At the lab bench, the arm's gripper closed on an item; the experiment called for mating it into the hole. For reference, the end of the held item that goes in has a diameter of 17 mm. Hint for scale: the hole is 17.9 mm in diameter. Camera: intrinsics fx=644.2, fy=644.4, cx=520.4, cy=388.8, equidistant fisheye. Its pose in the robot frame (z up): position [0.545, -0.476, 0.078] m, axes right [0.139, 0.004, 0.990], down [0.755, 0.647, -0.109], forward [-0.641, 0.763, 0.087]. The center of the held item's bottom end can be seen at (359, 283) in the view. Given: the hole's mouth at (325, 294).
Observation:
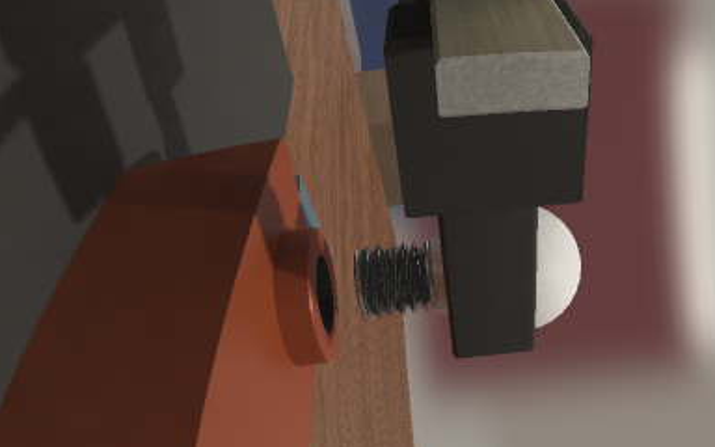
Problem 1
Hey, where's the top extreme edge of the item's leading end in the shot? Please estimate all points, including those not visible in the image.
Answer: (356, 250)
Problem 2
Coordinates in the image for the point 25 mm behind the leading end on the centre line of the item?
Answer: (469, 271)
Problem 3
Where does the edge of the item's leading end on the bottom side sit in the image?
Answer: (363, 317)
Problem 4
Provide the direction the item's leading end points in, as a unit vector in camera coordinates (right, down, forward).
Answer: [-0.99, 0.11, -0.09]
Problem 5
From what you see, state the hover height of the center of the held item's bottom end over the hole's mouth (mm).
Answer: 7.8
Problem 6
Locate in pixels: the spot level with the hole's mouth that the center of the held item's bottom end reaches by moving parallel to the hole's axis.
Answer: (326, 288)
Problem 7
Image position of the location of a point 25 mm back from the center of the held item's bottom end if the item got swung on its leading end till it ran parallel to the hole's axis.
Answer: (469, 271)
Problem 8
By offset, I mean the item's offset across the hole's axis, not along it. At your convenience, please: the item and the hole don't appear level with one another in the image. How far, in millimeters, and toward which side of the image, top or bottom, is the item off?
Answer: Toward the top, 1.4 mm
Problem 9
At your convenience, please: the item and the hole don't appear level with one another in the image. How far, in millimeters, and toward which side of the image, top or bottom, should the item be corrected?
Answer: Toward the bottom, 1.4 mm
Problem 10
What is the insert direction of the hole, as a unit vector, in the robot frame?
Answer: [0.00, 0.00, -1.00]
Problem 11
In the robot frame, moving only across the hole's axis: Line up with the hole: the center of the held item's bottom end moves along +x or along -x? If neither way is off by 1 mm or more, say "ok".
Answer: +x
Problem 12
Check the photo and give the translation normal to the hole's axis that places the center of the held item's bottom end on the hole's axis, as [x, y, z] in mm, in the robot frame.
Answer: [2.7, -0.4, 0.0]
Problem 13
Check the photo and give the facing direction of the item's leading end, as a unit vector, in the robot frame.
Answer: [0.00, 0.00, -1.00]
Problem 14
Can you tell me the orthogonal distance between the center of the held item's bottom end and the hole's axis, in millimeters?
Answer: 2.7
